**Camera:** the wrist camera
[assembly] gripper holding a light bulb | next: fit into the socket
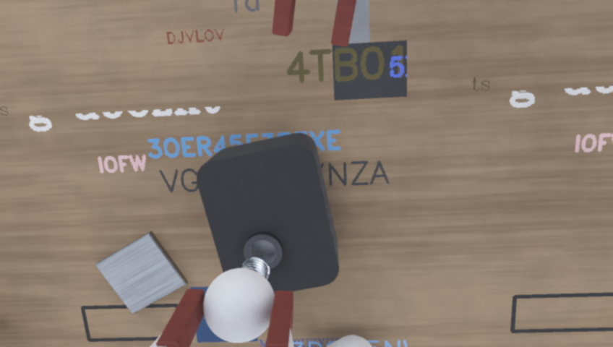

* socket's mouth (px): [262, 252]
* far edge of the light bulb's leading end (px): [252, 281]
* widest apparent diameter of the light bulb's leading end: 28 px
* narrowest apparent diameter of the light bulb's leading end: 25 px
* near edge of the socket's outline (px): [266, 240]
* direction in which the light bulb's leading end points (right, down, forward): [0.10, -0.25, 0.96]
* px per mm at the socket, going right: 2.1
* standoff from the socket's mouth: 25.1 mm
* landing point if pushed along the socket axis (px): [264, 245]

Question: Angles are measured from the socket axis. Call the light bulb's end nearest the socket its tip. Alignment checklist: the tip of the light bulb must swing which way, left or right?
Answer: left

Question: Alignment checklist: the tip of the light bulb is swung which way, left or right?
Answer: right

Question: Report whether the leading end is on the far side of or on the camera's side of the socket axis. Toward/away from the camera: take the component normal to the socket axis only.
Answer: camera's side

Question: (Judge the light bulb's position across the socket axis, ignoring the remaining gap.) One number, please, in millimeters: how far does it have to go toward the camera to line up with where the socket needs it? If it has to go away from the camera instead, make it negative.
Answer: -3.9 mm
